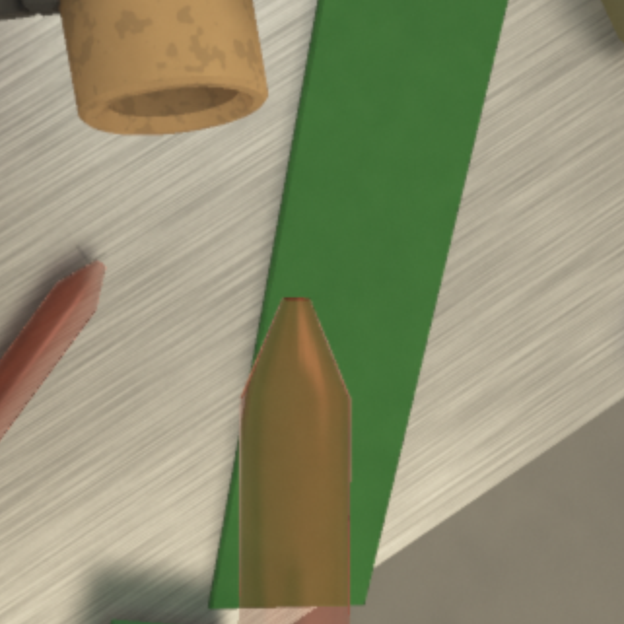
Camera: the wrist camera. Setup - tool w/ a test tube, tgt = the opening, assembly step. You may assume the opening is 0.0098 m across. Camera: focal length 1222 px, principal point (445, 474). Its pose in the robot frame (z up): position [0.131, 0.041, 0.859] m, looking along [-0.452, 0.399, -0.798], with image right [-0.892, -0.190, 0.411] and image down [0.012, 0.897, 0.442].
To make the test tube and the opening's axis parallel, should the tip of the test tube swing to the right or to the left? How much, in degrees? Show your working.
Tip at (296, 298)
20 mm back along its center line: (294, 571)
If it were straight, that would be at (341, 567)
The difference has a component of 46.8 px to the left
At about 13.64 px/mm, that's 46.8 / 13.64 = 3.4 mm
Its rear end leans asin(3.4 / 20) = 10° that way, so its tip points to the right
Answer: 10° left
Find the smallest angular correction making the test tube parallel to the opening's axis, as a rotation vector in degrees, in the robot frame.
[3, -4, 8]
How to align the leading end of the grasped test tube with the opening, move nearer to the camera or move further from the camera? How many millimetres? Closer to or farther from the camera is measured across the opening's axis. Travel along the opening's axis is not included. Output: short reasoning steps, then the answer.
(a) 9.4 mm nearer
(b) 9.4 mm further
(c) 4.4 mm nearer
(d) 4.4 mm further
Tip at (296, 298), opening at (175, 110)
Gap along the axis ≈ 15.7 mm
Pushed straight in, it lands at (260, 83)
Its miss has a component of 16.5 px nearer to the camera
Scale that way ≈ 3.76 px/mm
Offset = 16.5 / 3.76 = 4.4 mm
Answer: d
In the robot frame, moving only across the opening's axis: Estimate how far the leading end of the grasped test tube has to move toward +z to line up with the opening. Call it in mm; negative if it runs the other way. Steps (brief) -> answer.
Move to the right ≈ -6.4 mm, along [-0.93, -0.28, 0.22]
Move further from the camera ≈ 4.4 mm, along [-0.33, 0.39, -0.86]
z: -6.4 × 0.22 + 4.4 × -0.86 = -5.2 mm
Answer: -5.2
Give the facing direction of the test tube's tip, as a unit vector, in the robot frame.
[-0.01, -0.91, -0.41]
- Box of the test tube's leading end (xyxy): [282, 297, 310, 300]
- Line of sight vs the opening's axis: 75°
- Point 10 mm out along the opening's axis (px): (198, 243)
